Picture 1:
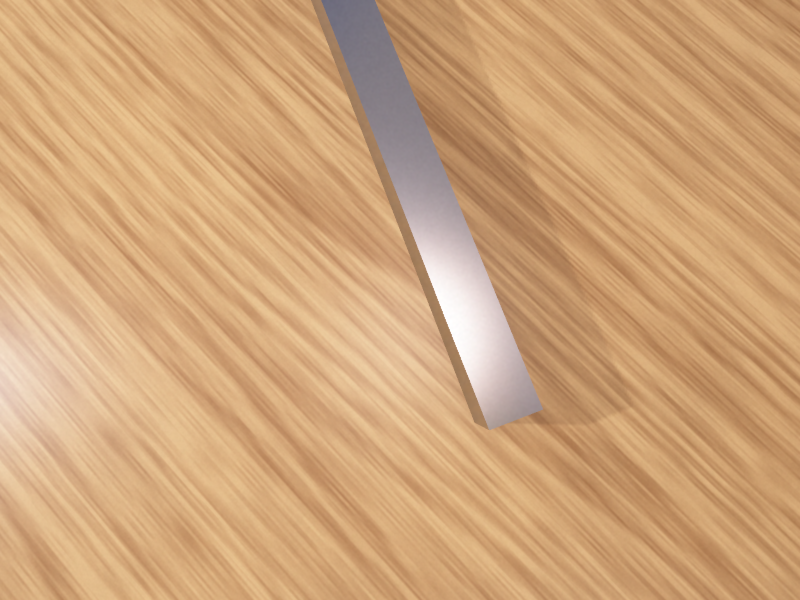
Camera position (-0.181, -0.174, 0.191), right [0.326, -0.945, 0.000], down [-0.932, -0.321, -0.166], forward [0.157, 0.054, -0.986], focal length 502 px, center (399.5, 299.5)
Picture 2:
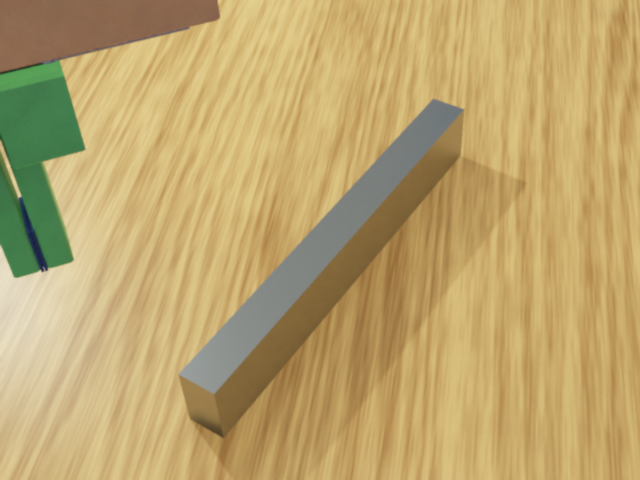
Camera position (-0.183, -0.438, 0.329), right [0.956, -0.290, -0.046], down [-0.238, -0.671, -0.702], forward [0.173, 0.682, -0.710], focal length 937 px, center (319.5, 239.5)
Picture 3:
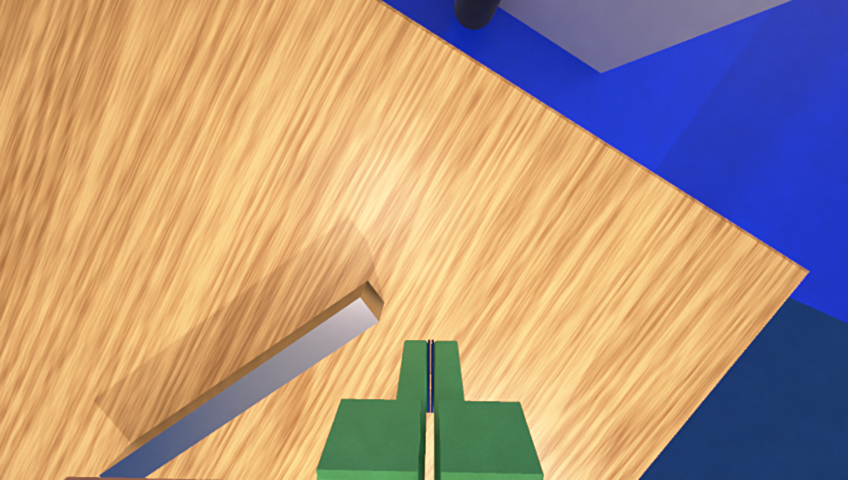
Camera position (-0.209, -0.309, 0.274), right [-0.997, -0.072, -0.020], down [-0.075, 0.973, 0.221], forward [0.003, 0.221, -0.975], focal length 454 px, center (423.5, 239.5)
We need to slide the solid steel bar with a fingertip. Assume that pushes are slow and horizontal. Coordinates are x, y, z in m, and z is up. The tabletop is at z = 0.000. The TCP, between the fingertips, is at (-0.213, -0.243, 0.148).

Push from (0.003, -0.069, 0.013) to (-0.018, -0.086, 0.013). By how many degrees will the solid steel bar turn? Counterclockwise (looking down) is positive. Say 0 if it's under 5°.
0
